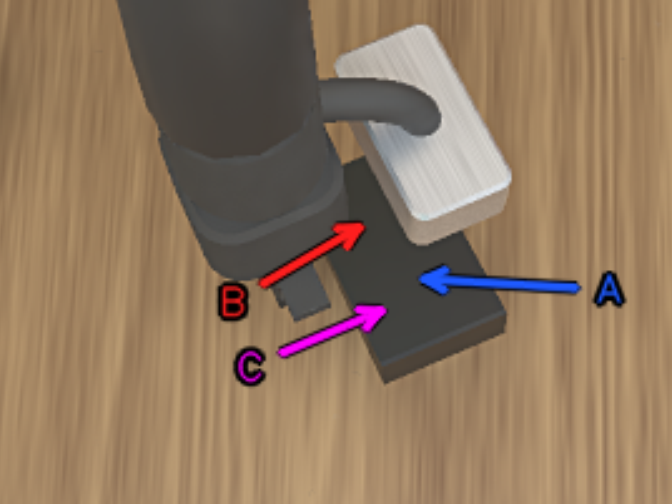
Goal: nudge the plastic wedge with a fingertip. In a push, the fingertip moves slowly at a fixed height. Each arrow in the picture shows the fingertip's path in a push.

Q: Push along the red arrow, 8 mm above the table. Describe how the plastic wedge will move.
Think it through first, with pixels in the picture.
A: The push goes from (263, 283) to (359, 227).
In the picture, it goes mostly right.
The center of mass is at (409, 278).
The push's line passes above the center of mass.
Pushing right, above the center of mass, turns it clockwise.
Answer: It slides, and turns clockwise by about 20° (seen from above).
